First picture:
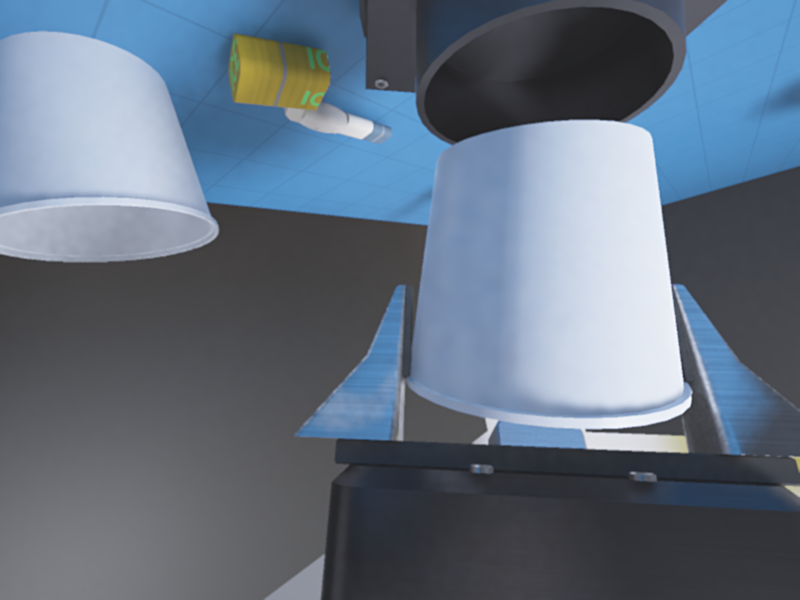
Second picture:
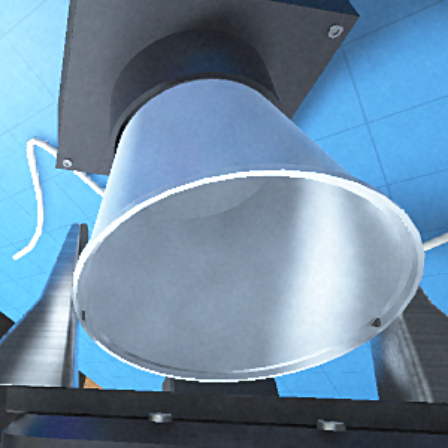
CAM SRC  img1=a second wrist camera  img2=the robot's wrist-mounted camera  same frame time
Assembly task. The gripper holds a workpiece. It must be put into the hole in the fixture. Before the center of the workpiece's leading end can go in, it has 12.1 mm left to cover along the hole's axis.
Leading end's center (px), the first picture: x=535, y=157
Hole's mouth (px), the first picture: x=536, y=100
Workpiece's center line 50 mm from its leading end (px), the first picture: x=532, y=336
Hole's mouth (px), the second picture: x=193, y=150
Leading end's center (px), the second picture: x=197, y=158
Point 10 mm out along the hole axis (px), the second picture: x=196, y=169
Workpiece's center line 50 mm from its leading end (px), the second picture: x=222, y=267
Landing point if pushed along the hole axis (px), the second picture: x=193, y=134
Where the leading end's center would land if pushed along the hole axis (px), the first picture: x=534, y=114

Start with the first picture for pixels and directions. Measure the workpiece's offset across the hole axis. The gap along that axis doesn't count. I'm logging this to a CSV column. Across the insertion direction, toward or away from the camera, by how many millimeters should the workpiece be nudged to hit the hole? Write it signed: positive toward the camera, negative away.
7.2

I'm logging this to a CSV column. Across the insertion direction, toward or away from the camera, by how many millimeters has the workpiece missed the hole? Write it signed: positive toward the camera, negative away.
-7.2

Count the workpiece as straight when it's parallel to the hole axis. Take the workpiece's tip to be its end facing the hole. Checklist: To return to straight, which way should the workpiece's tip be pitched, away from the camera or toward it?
The tip should be pitched 9° away from the camera.

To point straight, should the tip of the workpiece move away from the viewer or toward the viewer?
away

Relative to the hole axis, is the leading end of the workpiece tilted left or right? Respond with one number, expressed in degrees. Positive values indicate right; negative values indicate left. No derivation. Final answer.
2

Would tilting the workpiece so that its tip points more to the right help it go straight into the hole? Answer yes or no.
no
